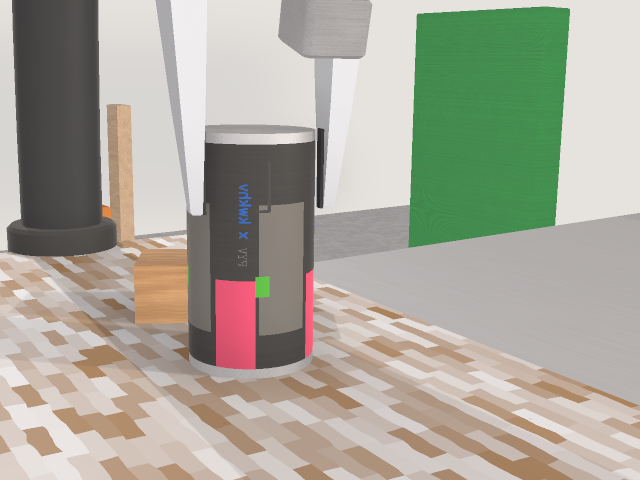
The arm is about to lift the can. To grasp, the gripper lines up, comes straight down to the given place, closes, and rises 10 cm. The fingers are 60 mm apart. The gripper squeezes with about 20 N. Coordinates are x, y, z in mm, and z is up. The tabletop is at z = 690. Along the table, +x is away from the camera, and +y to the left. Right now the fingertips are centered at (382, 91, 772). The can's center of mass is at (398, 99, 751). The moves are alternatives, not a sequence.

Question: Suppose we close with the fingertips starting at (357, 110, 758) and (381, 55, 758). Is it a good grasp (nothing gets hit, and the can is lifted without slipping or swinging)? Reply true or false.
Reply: false

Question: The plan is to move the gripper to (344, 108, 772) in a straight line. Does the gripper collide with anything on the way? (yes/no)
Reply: yes

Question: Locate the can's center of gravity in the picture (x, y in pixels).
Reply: (250, 245)
